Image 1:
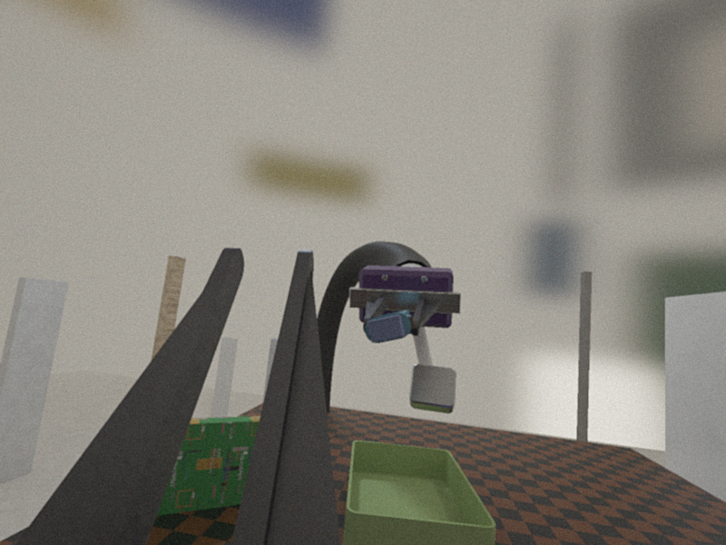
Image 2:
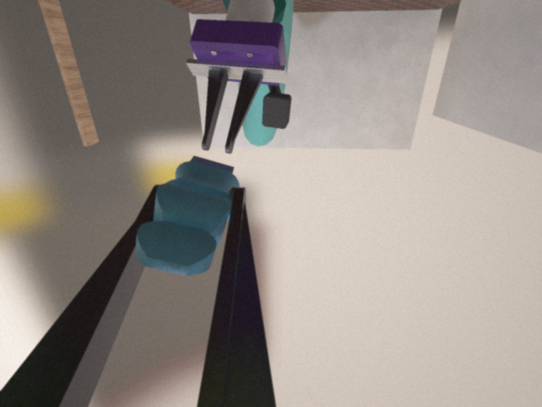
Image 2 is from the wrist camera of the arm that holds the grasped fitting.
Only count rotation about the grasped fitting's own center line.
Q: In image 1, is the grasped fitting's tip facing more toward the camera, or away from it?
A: Toward

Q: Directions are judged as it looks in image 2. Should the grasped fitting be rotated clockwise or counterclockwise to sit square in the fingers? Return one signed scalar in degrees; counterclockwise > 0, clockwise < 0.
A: +15

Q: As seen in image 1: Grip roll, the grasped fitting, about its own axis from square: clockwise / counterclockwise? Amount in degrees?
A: Counterclockwise, 15 degrees

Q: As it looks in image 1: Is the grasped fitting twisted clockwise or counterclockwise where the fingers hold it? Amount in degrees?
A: Counterclockwise, 15 degrees

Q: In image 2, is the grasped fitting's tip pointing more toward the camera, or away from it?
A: Away
